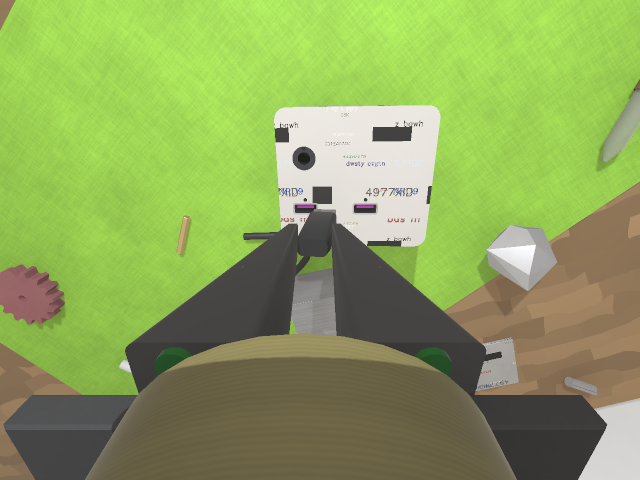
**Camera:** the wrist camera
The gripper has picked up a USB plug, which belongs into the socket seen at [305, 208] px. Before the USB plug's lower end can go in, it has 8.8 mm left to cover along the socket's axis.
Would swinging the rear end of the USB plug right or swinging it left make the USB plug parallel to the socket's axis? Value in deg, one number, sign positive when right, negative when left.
4.4
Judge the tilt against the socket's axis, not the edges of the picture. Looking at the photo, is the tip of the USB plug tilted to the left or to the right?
To the right.
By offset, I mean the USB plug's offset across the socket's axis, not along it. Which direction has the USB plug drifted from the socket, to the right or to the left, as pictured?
It has drifted to the right.
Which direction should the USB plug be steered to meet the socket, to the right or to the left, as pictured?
It should be steered to the left.
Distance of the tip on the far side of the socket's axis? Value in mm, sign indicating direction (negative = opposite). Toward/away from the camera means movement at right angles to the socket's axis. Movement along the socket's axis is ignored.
-2.5
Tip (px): (325, 213)
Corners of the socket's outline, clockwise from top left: (294, 204), (316, 204), (316, 212), (294, 212)
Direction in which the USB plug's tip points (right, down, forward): [0.12, -0.36, 0.93]
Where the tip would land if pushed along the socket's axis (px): (325, 208)
